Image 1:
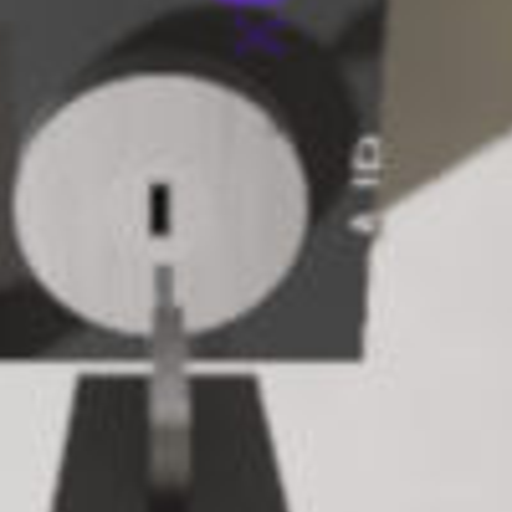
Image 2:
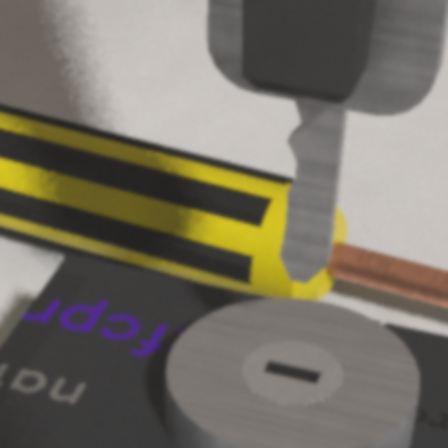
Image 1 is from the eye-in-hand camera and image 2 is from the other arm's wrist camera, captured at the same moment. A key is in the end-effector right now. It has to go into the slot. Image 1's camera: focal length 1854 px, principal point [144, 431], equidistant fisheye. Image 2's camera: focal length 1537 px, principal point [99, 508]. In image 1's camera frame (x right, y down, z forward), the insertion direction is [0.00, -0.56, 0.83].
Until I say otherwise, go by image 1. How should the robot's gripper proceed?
It's lined up and straight, so slide it straight in.
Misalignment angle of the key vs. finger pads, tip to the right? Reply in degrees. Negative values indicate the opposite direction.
0
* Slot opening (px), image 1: [160, 210]
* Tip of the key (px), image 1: [163, 272]
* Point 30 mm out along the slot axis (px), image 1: [164, 359]
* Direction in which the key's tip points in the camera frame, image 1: [0.00, -0.56, 0.83]
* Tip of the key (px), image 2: [300, 277]
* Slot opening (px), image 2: [292, 372]
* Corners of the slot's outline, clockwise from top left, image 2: [268, 360], [322, 372], [316, 384], [262, 372]
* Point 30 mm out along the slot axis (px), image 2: [311, 154]
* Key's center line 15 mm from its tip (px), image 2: [311, 164]
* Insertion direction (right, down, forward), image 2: [0.02, 0.72, 0.69]
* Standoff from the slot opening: 1.38 cm
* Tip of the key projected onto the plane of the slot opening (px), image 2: [292, 371]
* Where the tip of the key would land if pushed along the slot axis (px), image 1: [162, 209]
